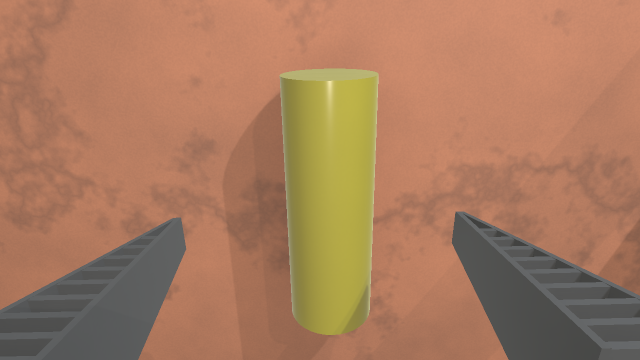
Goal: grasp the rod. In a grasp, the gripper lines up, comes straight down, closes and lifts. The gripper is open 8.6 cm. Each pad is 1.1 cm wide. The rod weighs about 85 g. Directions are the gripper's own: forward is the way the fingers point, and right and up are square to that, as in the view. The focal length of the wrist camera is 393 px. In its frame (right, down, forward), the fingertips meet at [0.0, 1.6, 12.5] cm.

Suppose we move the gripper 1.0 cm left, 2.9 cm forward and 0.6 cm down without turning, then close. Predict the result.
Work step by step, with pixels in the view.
Open fingertips: [183, 211] and [402, 206]
Their height above the table: 2.0 cm
Way in: clear.
The fingers overlap it by 1.5 cm from their tips.
Width at the pads: 3.3 cm
Once gripped, the pads press on it about 10° from head-on.
Weight: about 85 g
Center of mass: [329, 204], 0.0 cm horizontally from the middle of where it's gripped
The pads can hold that.
Answer: It's held firmly, and lifts cleanly.

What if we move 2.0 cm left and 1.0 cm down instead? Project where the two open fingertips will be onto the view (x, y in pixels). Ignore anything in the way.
[126, 262] and [388, 256]
